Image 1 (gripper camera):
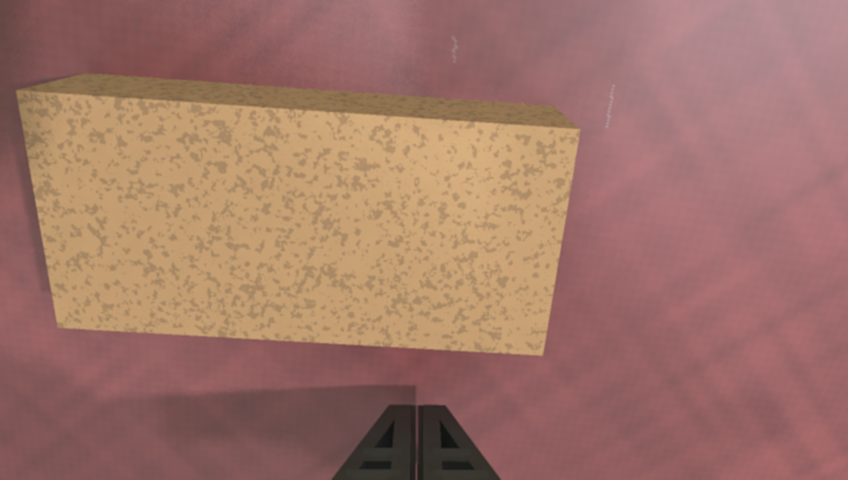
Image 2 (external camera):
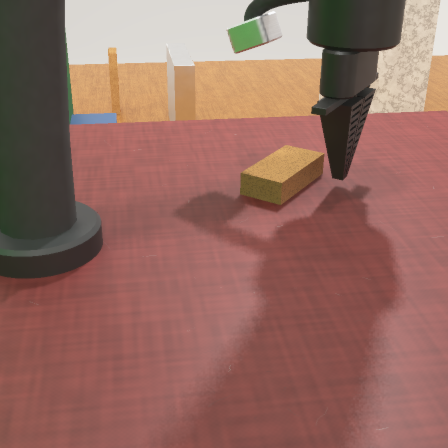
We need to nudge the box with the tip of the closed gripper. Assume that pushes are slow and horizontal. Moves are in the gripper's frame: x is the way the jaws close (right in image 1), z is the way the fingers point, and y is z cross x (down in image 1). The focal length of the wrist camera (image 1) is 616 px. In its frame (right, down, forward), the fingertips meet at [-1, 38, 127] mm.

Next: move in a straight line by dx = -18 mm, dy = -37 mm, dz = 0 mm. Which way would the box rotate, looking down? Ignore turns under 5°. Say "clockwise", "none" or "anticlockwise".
none

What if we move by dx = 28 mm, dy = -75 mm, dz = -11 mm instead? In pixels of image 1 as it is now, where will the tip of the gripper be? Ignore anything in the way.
[617, 52]
